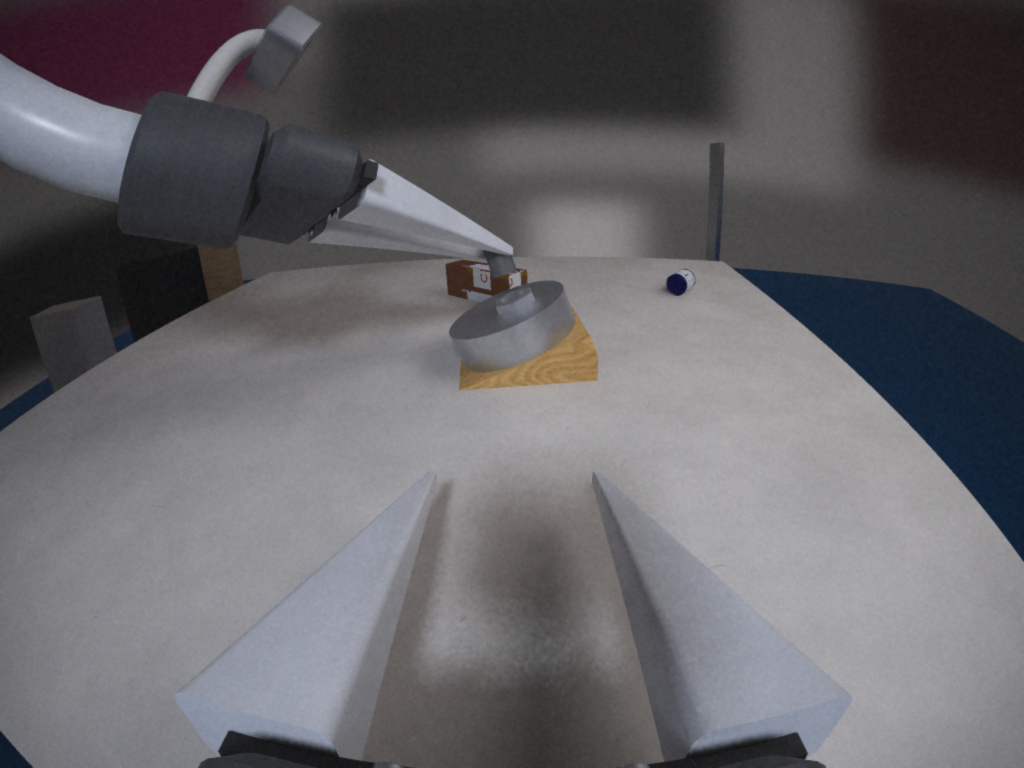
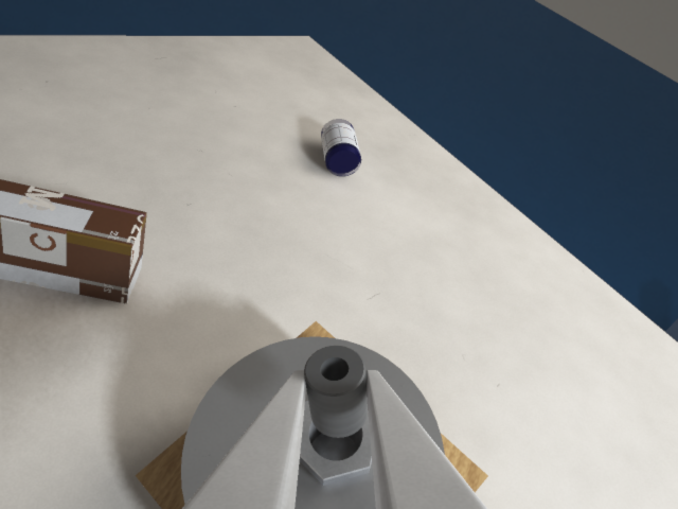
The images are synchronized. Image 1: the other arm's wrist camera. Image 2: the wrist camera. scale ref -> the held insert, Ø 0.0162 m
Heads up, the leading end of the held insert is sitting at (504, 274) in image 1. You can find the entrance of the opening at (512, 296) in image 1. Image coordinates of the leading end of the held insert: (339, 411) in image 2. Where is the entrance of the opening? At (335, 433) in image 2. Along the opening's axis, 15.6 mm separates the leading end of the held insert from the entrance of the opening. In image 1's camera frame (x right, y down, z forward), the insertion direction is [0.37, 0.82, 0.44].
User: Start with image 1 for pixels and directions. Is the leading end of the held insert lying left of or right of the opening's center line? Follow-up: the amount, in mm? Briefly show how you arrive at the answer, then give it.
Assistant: Leading end at (504, 274), opening at (512, 296)
Gap along the axis ≈ 15.6 mm
Pushed straight in, it lands at (514, 295)
Its miss has a component of 1.3 px right
Scale that way ≈ 1.55 px/mm
Offset = 1.3 / 1.55 = 0.8 mm
Answer: 0.8 mm right

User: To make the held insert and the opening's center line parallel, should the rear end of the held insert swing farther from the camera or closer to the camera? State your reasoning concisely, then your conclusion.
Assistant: If it were straight, the held insert would be seen about 77° from end-on
It's seen about 88° from end-on
Its rear end leans 88 - 77 = 11° farther from the camera, so its leading end points closer to the camera
Answer: Closer

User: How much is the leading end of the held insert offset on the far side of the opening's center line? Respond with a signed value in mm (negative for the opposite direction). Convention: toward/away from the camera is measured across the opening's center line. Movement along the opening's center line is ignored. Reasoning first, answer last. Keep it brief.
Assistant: Image 1: leading end at (504, 274), opening at (512, 296)
Image 2: leading end at (339, 411), opening at (335, 433)
Let g be the gap along the axis, d the offset away from image 1's camera, and s the offset to the right in image 1
s ≈ 0.8 mm
In image 1 it looks 15.1 mm out along the axis: 0.96 g + 0.27 d = 15.1
In image 2 it looks 0.2 mm across the axis (right is positive): -0.81 d + 0.59 s = 0.2
Solving: g = 15.6 mm, d = 0.3 mm
Answer: +0.3

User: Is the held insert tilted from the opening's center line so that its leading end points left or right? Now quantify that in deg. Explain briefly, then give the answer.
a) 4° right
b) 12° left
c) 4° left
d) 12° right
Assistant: Leading end at (504, 274)
10 mm back along its center line: (499, 259)
If it were straight, that would be at (498, 260)
The difference has a component of 1.1 px right
At about 1.58 px/mm, that's 1.1 / 1.58 = 0.7 mm
Its rear end leans asin(0.7 / 10) = 4° that way, so its leading end points left
Answer: c
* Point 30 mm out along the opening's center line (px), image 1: (494, 254)
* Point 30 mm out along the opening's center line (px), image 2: (340, 394)
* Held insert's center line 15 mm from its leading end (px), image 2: (335, 381)
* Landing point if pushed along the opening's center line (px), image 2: (336, 430)

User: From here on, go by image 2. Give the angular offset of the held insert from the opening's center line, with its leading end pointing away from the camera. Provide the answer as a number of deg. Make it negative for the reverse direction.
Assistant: -10

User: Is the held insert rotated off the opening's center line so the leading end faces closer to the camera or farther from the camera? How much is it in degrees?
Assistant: 10° closer
